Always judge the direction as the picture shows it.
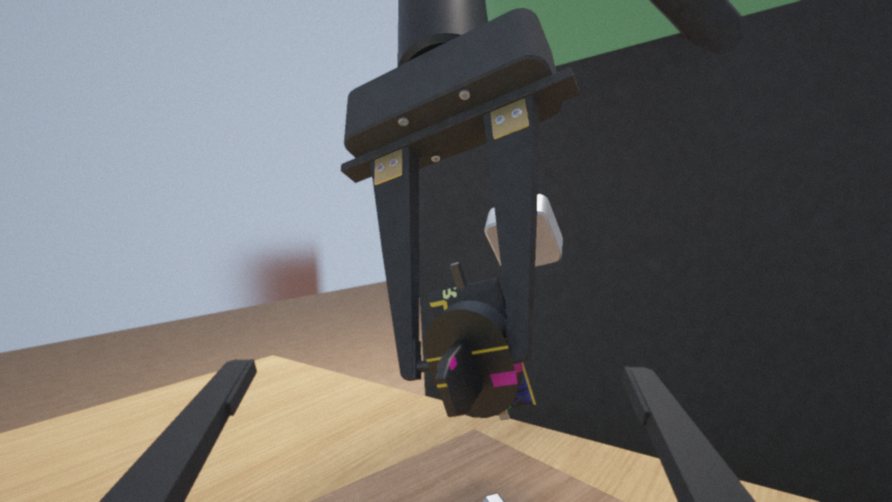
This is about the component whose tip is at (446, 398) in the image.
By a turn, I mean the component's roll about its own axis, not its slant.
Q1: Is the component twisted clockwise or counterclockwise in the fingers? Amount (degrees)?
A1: 1 degree clockwise
